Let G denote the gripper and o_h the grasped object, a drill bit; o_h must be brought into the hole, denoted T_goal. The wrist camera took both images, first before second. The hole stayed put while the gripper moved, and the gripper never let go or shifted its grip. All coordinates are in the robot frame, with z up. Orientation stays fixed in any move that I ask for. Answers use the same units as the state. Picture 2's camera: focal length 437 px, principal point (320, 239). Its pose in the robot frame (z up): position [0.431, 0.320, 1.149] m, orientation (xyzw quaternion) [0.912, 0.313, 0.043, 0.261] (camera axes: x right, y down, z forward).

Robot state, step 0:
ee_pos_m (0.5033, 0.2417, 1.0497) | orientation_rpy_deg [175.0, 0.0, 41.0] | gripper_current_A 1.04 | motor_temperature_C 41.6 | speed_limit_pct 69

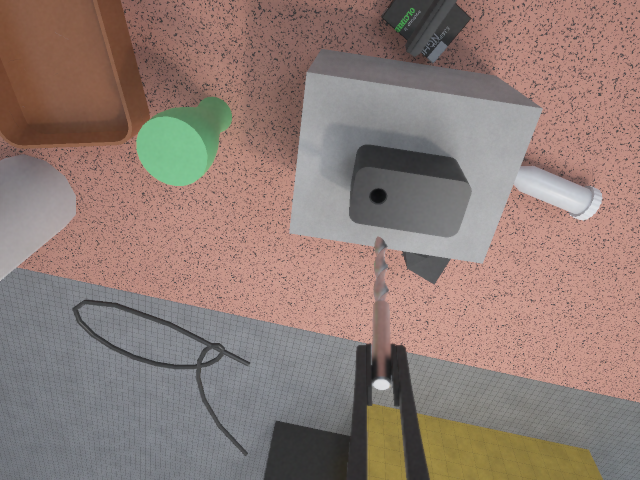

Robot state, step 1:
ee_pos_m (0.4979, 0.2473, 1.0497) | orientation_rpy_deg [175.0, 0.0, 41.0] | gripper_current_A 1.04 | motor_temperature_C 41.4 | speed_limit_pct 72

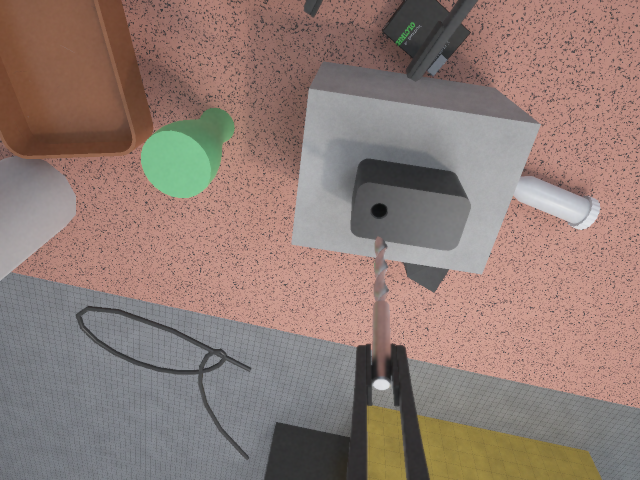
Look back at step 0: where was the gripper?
(0.5033, 0.2417, 1.0497)
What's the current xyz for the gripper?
(0.4979, 0.2473, 1.0497)
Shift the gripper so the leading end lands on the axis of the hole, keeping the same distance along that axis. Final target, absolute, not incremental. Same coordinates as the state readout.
(0.4965, 0.2489, 1.0497)
